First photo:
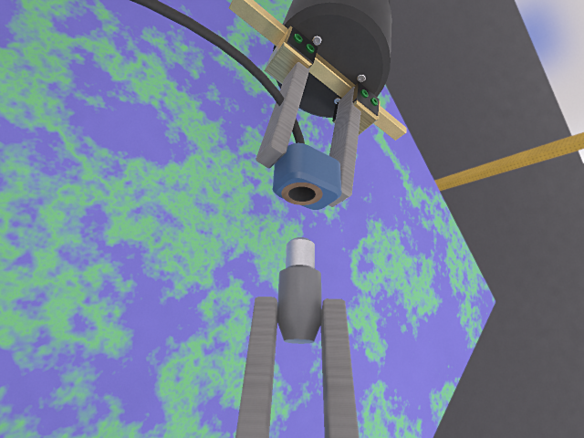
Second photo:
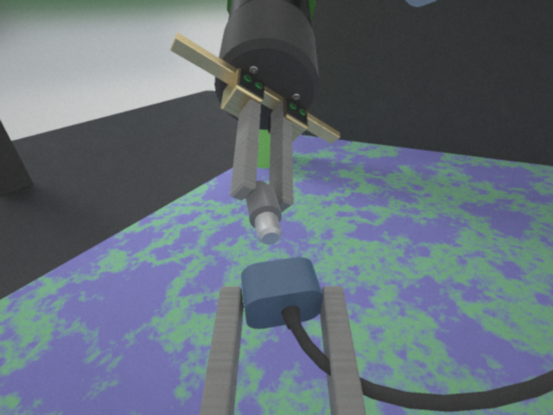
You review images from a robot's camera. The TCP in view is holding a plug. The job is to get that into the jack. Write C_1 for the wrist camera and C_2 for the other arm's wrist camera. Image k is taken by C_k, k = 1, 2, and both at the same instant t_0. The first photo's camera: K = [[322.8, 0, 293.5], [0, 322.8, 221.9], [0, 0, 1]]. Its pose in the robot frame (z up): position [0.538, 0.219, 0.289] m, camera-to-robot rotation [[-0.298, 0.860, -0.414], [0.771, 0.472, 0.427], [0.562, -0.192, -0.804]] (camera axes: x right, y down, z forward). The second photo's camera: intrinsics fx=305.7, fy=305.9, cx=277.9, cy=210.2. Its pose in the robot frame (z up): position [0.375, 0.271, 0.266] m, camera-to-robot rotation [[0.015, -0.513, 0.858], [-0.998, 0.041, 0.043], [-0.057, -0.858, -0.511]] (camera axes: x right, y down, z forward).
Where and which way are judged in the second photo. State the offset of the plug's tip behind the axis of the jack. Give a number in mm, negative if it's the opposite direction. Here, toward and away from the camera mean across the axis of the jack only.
1.4
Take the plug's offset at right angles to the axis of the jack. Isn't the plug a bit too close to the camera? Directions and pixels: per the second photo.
No
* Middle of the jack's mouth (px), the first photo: (301, 194)
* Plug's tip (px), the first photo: (300, 241)
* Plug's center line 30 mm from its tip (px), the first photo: (299, 316)
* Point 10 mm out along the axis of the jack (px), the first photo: (301, 214)
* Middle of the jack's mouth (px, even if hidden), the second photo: (281, 274)
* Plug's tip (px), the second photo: (270, 238)
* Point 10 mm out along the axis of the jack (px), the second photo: (277, 255)
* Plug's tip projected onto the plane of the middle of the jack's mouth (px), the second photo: (279, 276)
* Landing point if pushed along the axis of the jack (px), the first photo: (301, 196)
